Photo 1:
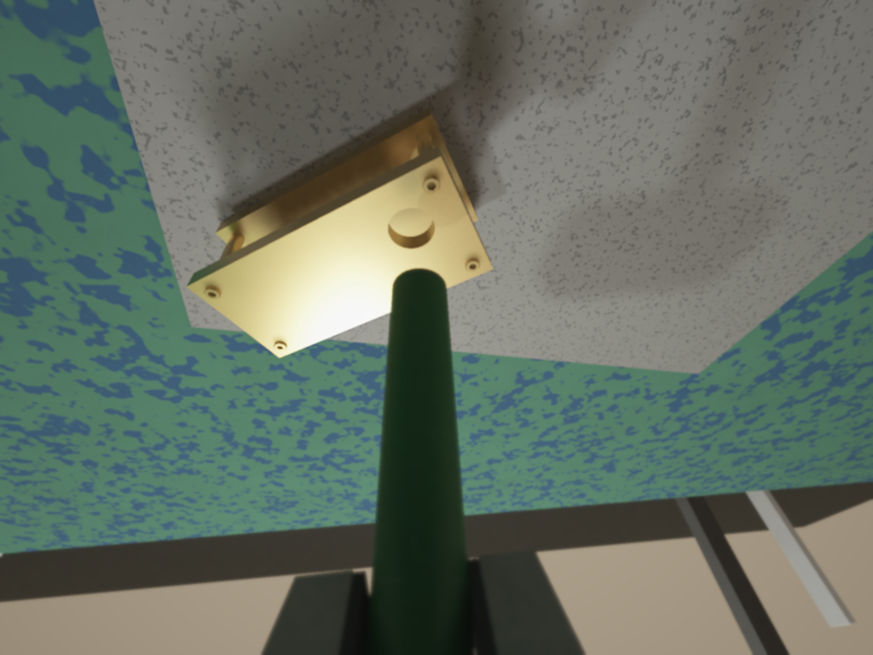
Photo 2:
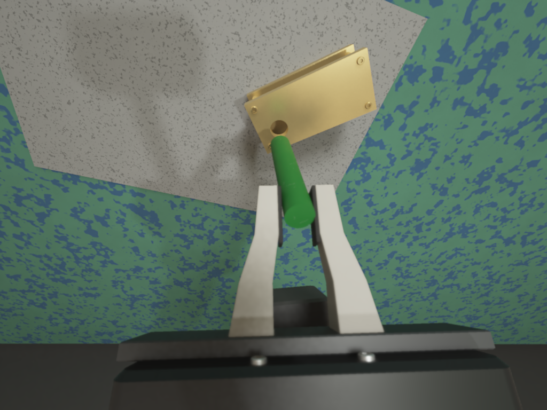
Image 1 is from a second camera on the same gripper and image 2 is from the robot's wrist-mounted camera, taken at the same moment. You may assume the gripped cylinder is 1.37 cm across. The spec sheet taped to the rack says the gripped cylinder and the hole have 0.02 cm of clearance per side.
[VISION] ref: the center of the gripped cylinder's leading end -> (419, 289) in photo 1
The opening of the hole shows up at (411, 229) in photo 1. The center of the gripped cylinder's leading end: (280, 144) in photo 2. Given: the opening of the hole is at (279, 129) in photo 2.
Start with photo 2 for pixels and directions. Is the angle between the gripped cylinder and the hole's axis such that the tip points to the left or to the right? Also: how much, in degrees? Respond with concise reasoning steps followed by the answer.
Tip at (280, 144)
50 mm back along its center line: (290, 183)
If it were straight, that would be at (285, 183)
The difference has a component of 5.5 px to the right
At about 1.91 px/mm, that's 5.5 / 1.91 = 2.9 mm
Its rear end leans asin(2.9 / 50) = 3° that way, so its tip points to the left
Answer: left, 3°
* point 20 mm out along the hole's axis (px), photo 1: (414, 271)
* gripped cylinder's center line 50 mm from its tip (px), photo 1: (420, 500)
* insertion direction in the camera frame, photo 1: [-0.09, -0.73, 0.68]
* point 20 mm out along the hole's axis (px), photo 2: (280, 139)
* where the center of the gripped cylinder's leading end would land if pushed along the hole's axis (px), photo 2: (278, 130)
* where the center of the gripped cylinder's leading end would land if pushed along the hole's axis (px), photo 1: (413, 226)
